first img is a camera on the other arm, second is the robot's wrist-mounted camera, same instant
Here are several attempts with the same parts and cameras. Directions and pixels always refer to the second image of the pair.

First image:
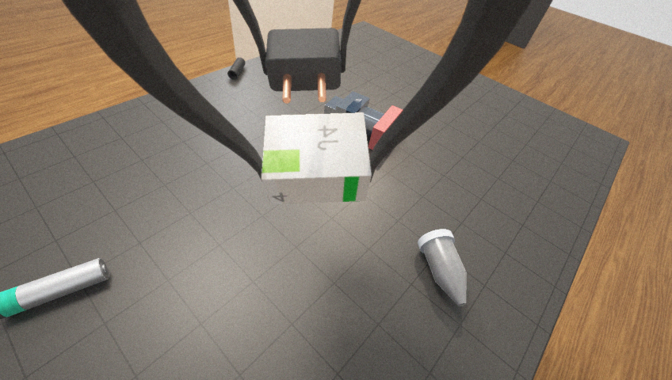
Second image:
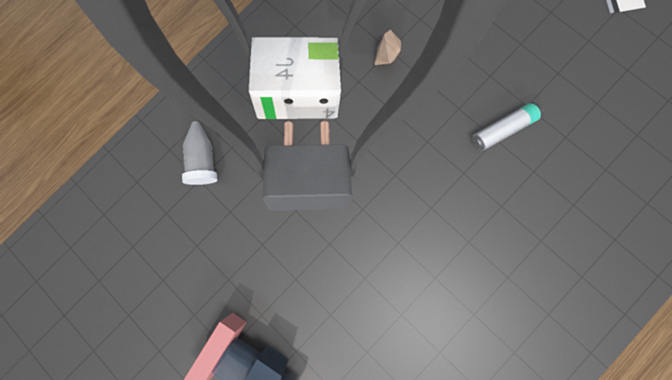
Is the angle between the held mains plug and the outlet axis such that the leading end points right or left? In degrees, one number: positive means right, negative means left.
0.0
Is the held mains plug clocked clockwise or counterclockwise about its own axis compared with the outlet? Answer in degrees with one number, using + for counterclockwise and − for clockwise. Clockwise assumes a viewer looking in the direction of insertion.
0.0
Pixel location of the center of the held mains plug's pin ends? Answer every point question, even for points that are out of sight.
[306, 123]
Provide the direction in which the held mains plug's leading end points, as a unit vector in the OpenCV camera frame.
[-0.04, -0.94, 0.33]

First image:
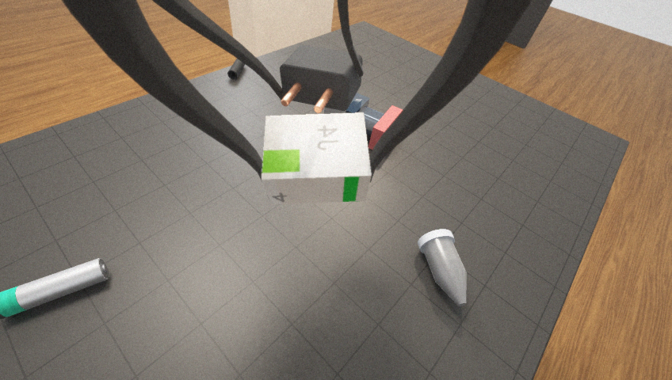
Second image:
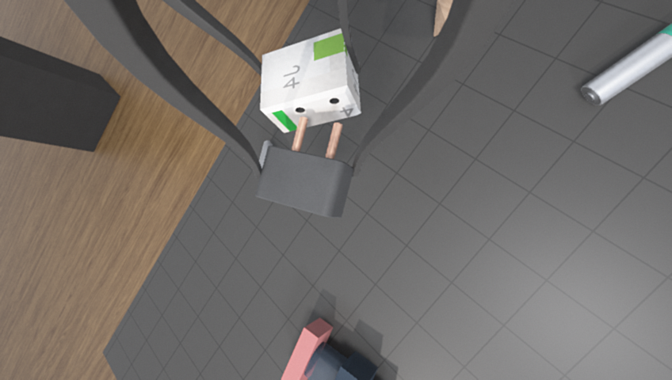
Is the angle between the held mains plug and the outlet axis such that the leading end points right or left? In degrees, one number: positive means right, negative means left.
+16.4
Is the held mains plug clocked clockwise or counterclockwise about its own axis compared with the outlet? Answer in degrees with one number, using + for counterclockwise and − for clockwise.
-2.8
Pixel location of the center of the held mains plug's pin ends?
[321, 120]
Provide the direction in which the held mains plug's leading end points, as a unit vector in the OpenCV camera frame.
[0.25, -0.97, 0.01]

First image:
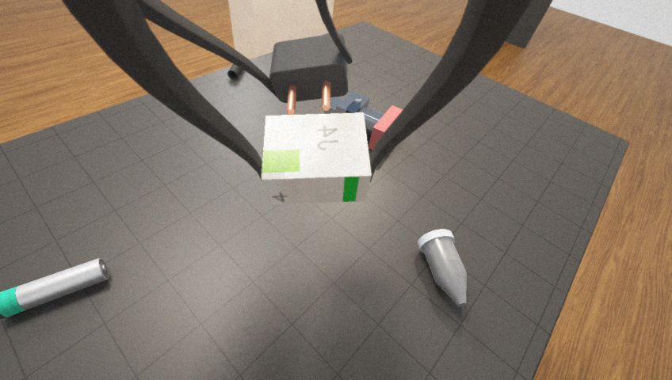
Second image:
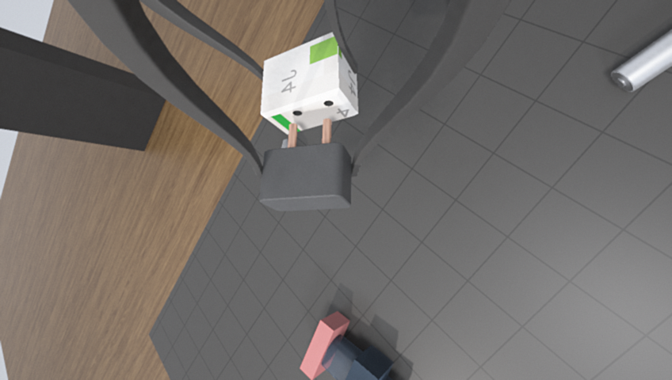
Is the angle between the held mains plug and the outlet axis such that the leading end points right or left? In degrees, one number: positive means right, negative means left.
+2.2
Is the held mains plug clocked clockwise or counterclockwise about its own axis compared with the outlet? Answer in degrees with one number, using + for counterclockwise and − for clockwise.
-9.5
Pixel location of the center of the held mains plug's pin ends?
[310, 122]
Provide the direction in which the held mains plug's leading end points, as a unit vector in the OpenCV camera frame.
[0.03, -0.96, 0.29]

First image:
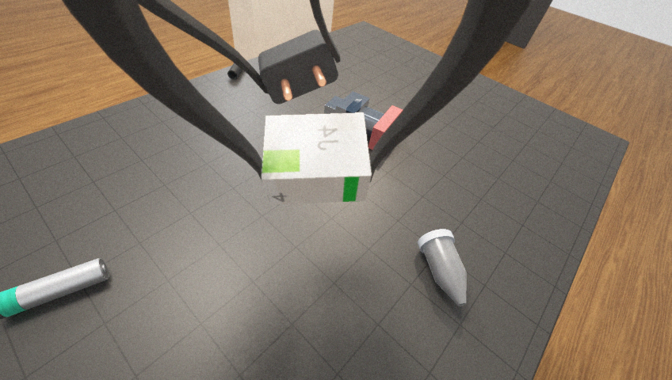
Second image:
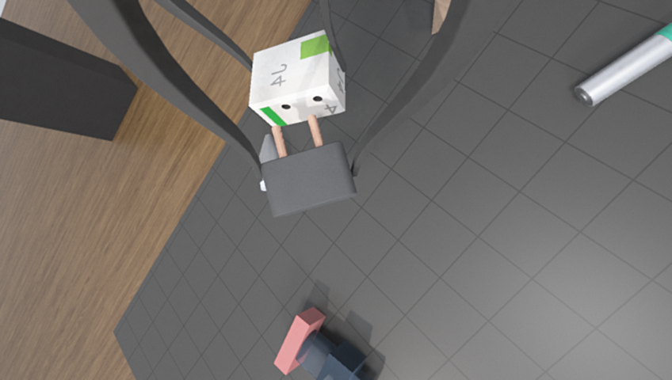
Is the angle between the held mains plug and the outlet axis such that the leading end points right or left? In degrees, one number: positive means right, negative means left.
-17.2
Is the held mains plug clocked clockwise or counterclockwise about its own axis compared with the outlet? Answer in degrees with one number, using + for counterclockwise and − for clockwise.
-15.9
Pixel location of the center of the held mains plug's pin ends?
[293, 121]
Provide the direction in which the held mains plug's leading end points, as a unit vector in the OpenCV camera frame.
[-0.27, -0.96, 0.09]
